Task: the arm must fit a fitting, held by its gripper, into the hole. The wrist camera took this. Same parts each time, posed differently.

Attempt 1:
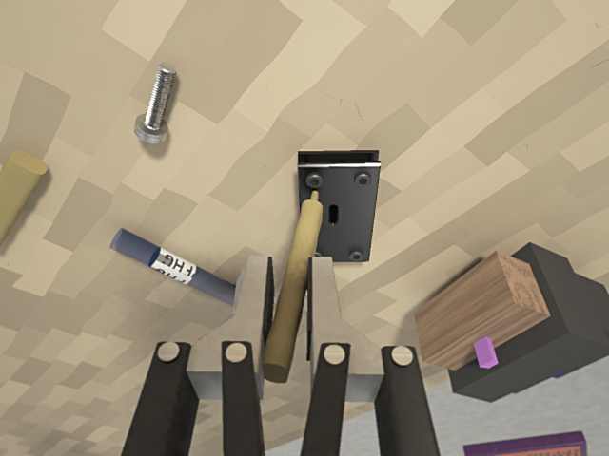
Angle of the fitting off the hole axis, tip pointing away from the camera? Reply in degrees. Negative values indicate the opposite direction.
0
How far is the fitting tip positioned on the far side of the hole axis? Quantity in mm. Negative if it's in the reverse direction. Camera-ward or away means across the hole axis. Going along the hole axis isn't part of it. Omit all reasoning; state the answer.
-10
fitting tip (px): (315, 200)
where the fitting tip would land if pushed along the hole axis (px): (315, 195)

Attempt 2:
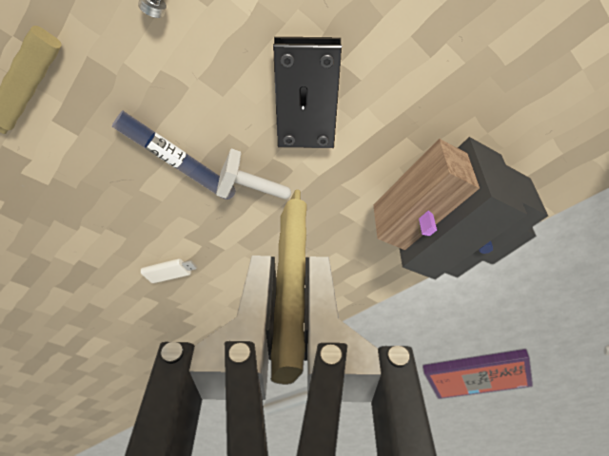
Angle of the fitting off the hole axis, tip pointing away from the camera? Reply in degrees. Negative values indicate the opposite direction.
0
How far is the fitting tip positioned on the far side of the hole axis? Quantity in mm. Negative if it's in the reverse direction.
0
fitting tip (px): (293, 198)
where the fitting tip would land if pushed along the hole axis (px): (298, 98)

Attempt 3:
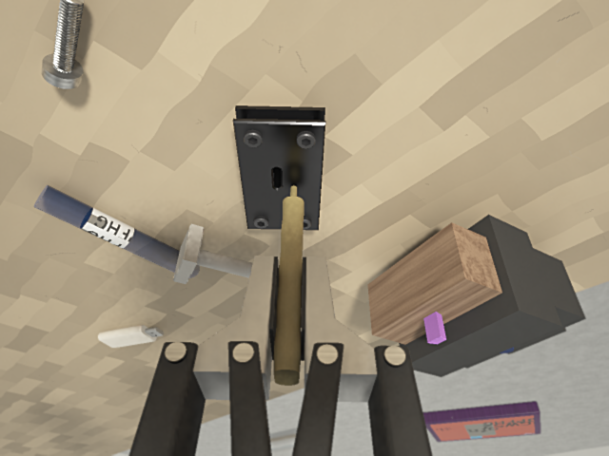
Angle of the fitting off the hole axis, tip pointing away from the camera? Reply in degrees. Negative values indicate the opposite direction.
0
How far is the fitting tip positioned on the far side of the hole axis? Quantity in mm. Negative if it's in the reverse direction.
6
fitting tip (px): (293, 195)
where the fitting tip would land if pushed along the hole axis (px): (294, 191)

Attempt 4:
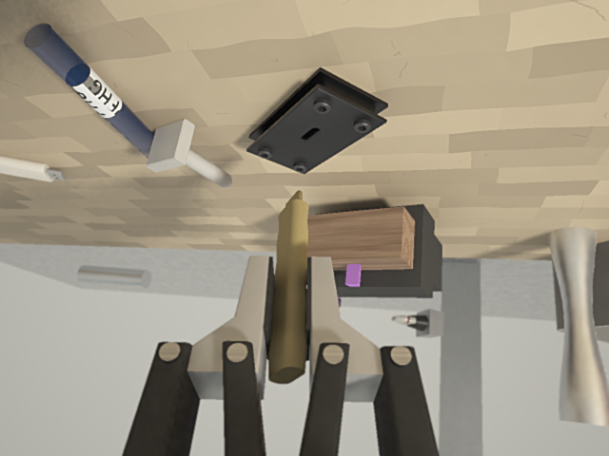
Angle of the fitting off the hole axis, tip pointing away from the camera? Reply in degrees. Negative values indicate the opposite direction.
22
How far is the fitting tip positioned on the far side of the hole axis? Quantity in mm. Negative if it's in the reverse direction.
4
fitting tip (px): (293, 198)
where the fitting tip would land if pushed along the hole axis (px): (302, 140)

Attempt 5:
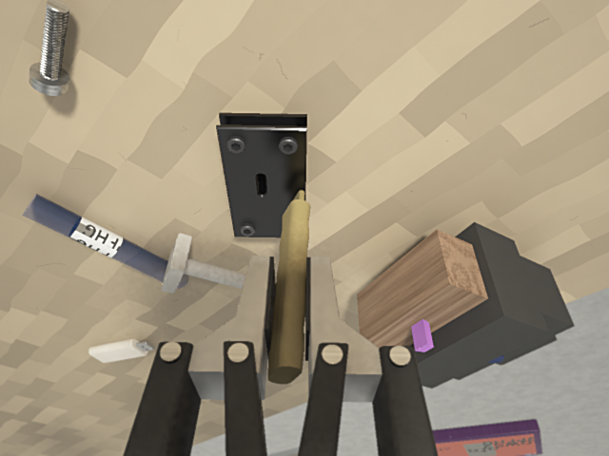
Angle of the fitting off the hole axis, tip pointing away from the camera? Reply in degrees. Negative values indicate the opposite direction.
0
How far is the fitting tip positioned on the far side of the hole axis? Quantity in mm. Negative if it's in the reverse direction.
4
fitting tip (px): (297, 198)
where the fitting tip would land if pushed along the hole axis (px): (297, 196)
